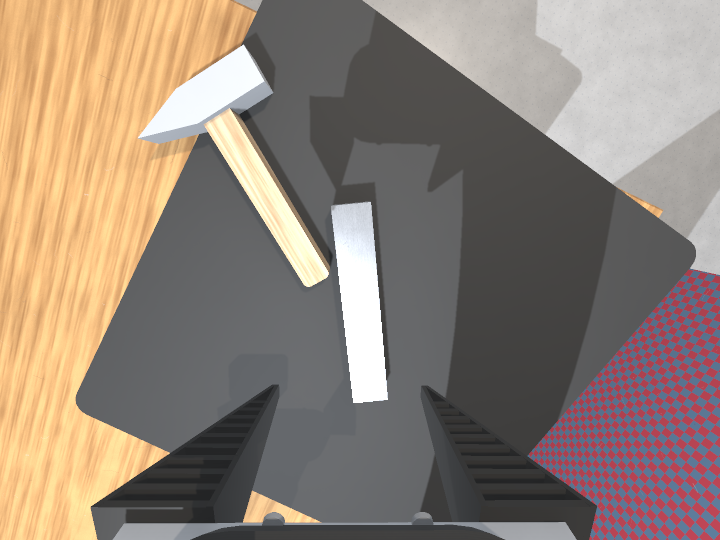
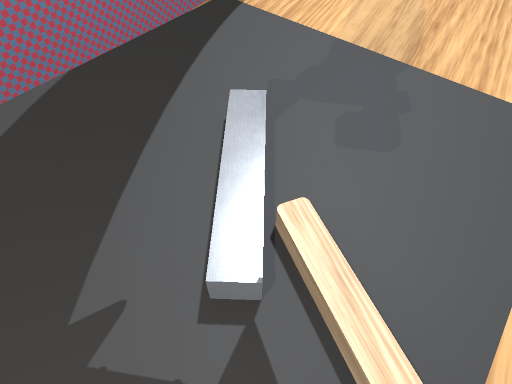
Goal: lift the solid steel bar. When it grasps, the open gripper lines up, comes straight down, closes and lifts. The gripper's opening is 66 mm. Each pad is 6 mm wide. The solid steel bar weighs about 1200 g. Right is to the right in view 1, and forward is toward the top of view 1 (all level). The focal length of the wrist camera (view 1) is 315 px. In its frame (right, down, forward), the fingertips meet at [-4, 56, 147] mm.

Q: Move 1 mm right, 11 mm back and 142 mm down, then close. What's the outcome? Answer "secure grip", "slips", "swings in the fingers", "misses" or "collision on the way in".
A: secure grip
